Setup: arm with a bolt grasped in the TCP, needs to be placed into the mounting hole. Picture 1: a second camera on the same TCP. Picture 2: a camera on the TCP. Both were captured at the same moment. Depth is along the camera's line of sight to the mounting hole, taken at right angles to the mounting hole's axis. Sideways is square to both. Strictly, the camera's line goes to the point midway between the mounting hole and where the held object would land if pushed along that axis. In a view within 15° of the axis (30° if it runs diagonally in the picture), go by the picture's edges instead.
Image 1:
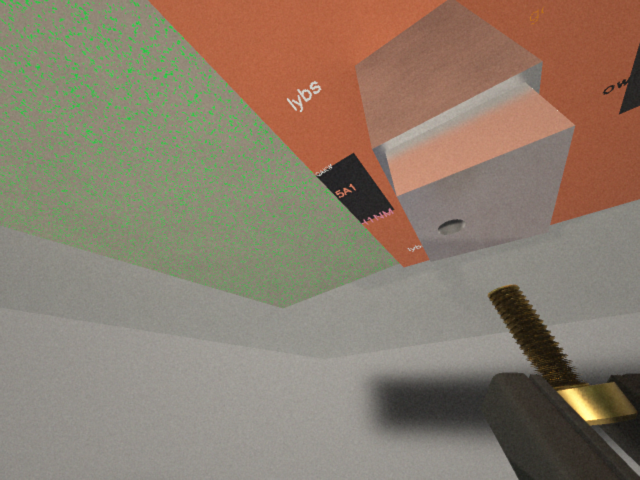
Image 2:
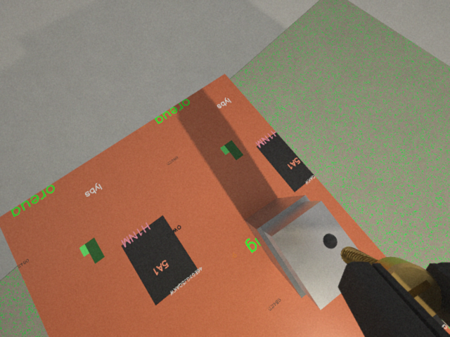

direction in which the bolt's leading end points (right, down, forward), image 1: [-0.12, -0.78, 0.62]
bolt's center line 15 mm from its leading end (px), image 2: [375, 270]
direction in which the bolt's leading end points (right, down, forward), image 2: [0.12, 0.15, 0.98]
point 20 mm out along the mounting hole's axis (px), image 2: [356, 250]
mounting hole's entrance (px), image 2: [330, 241]
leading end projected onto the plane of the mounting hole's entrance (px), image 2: [320, 243]
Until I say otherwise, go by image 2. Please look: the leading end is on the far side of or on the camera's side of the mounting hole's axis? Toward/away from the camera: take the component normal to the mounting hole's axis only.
camera's side
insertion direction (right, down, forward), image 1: [0.00, -0.82, 0.57]
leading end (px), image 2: [349, 255]
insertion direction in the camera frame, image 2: [-0.01, 0.21, 0.98]
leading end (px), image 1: [502, 290]
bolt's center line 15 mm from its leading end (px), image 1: [540, 348]
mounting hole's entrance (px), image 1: [451, 227]
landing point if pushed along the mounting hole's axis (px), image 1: [471, 225]
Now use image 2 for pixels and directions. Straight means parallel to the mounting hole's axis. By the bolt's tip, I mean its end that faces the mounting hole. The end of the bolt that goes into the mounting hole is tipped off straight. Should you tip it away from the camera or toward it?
toward
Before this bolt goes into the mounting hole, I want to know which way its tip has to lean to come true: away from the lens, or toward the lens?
Toward the lens
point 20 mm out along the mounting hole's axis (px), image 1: [473, 281]
